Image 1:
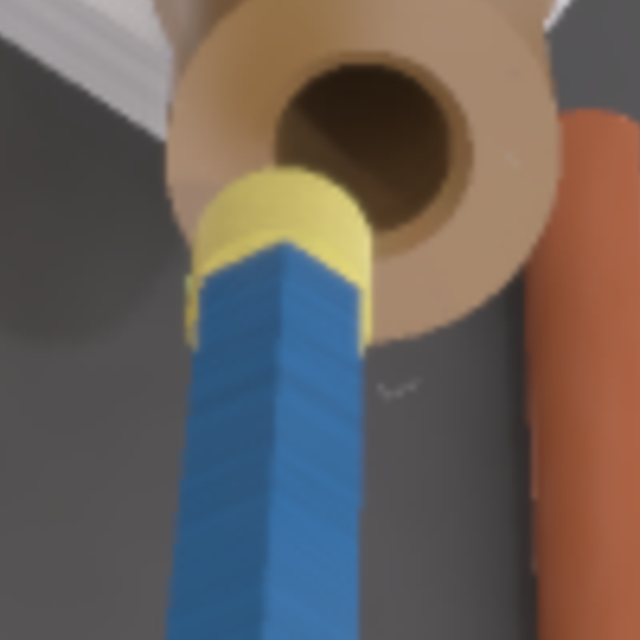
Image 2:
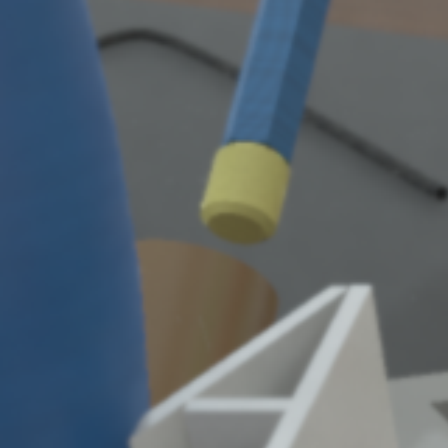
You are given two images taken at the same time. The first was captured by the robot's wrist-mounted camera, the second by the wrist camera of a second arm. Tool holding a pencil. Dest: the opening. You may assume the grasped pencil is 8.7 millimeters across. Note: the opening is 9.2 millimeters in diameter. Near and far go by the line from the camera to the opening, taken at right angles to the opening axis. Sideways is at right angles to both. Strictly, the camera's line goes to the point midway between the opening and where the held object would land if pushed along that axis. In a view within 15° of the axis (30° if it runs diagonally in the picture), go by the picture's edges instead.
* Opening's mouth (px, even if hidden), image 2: (188, 288)
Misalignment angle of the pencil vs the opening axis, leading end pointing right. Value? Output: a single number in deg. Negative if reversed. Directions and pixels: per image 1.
+1
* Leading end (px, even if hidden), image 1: (283, 247)
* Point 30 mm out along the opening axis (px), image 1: (372, 387)
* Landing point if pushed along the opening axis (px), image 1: (283, 173)
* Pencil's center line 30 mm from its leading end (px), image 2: (287, 32)
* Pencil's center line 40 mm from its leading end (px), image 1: (262, 601)
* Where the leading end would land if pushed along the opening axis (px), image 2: (219, 303)
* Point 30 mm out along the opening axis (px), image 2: (239, 78)
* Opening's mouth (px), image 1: (363, 156)
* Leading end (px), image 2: (236, 229)
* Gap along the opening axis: 10 mm
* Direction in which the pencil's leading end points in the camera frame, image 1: [0.03, -0.52, 0.85]
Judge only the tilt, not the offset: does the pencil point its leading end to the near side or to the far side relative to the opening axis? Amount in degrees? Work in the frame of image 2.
0°
